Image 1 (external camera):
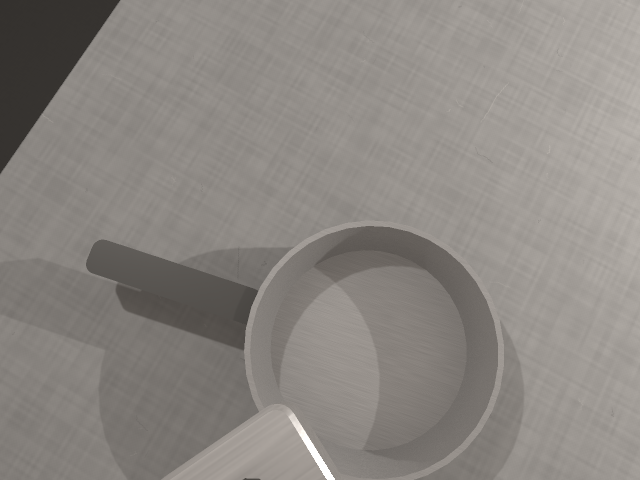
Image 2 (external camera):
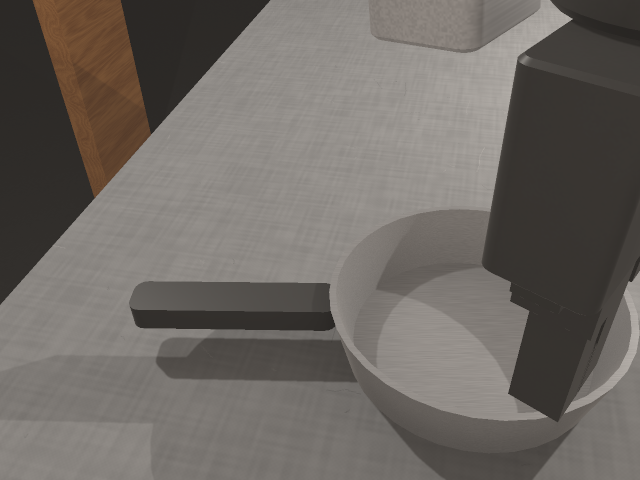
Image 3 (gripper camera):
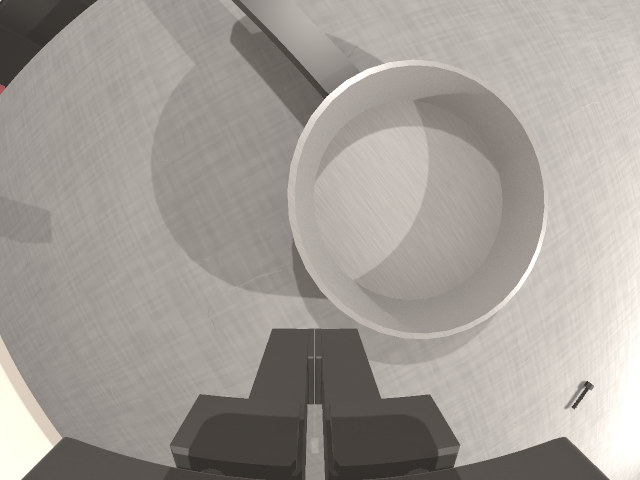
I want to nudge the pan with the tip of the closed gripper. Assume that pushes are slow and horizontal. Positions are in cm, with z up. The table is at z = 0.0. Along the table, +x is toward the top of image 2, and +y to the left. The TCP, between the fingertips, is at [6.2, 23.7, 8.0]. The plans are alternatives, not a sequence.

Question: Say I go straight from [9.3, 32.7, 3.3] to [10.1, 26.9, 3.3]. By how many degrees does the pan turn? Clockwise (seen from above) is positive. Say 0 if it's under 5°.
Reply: -22

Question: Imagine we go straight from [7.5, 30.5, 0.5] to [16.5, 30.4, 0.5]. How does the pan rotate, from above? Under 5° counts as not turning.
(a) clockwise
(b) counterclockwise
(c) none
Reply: a

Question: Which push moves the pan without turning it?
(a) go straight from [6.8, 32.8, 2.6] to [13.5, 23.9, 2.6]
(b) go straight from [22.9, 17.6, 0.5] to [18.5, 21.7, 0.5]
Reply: (b)

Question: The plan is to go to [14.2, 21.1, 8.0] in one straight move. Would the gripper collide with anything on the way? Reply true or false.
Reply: false

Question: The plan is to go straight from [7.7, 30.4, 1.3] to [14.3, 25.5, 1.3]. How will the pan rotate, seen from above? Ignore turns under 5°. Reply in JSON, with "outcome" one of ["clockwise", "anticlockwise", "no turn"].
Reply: {"outcome": "no turn"}

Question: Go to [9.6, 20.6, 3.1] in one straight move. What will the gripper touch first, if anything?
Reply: The pan

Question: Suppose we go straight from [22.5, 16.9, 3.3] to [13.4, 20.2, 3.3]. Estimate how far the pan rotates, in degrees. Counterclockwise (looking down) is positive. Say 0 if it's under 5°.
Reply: -32

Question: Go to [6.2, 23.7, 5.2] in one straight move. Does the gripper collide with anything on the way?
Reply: No.

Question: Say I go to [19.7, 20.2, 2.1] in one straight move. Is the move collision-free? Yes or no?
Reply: No

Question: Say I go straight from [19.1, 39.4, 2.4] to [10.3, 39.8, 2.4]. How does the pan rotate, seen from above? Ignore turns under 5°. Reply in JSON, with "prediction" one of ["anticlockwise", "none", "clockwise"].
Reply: {"prediction": "anticlockwise"}
